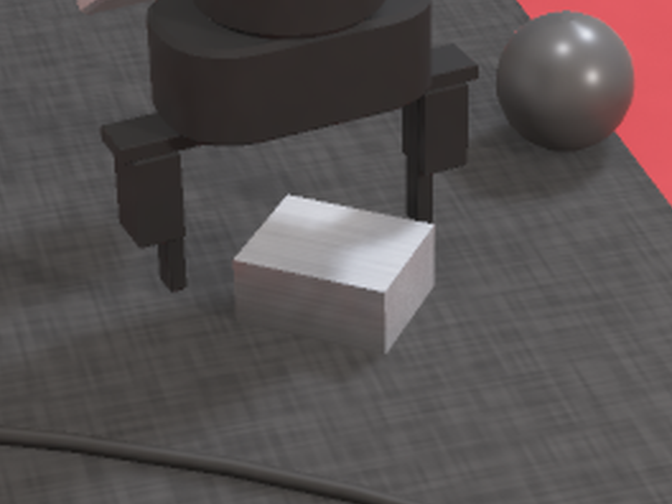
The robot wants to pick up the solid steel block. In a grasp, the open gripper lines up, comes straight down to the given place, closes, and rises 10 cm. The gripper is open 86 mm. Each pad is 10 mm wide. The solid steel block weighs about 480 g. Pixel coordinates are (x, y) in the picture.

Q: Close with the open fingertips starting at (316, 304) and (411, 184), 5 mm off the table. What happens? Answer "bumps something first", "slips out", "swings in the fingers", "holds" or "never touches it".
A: bumps something first
